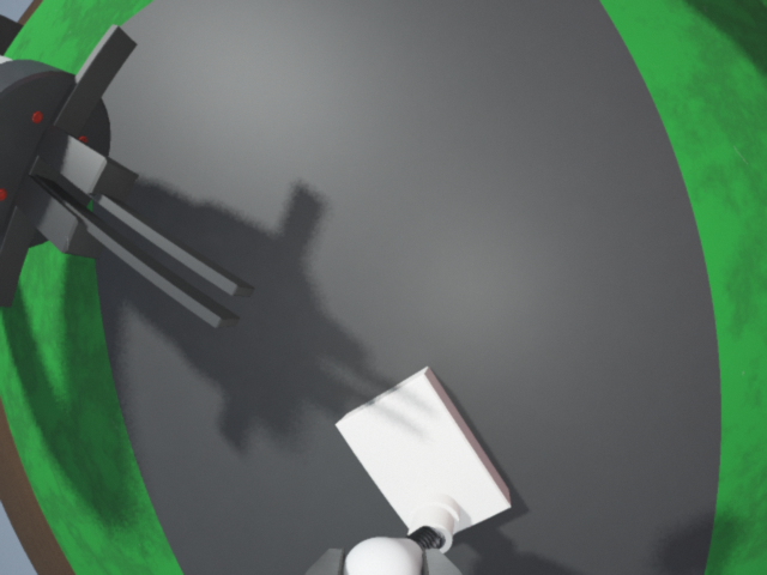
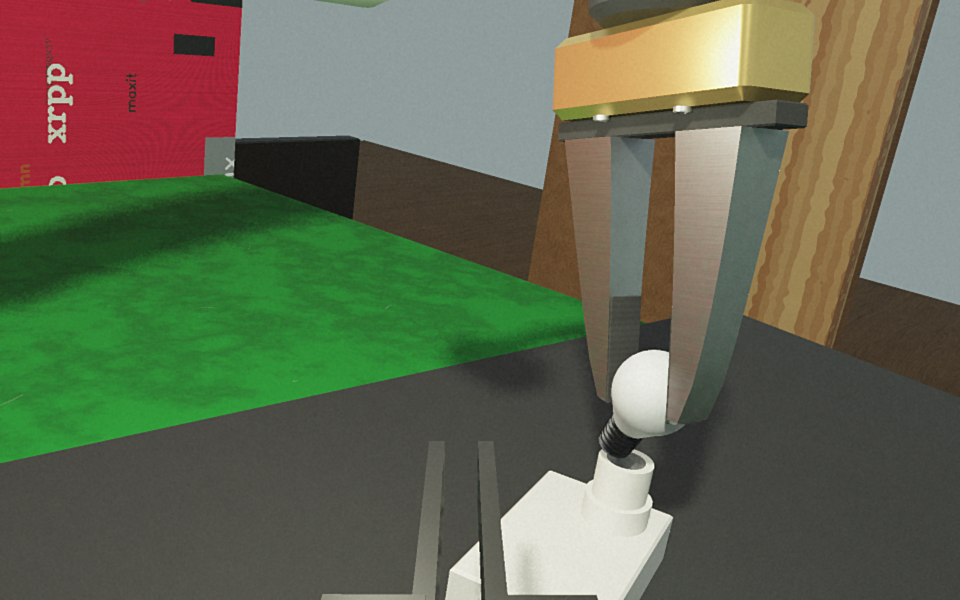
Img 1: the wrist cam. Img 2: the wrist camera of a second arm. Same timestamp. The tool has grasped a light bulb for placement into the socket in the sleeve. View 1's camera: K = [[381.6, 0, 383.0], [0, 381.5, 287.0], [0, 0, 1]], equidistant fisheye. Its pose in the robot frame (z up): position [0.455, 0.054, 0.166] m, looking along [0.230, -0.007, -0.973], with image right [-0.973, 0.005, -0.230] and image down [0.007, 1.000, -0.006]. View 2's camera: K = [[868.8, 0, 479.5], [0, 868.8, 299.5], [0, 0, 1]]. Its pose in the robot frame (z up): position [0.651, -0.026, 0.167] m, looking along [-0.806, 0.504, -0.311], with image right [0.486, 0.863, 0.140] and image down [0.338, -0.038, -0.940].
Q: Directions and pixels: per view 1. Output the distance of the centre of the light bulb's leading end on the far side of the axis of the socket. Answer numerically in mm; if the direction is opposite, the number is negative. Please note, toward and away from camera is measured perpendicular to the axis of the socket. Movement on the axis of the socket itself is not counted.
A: -5.9
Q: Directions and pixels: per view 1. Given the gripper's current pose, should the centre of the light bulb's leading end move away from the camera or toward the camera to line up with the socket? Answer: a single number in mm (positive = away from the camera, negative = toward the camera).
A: 5.9
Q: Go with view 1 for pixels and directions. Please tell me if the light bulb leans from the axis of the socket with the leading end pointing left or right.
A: right
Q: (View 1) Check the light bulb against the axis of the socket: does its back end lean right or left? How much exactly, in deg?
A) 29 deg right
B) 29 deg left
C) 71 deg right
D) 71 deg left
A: B
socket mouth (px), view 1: (429,539)
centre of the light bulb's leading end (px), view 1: (430,537)
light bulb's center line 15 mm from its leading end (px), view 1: (404,556)
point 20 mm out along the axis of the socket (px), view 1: (422,571)
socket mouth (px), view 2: (626,459)
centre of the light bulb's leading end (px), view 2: (613,443)
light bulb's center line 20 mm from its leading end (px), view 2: (643,406)
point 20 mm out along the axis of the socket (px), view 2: (638,403)
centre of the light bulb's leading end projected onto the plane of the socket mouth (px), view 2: (610,460)
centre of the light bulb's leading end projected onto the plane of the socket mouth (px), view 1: (432,528)
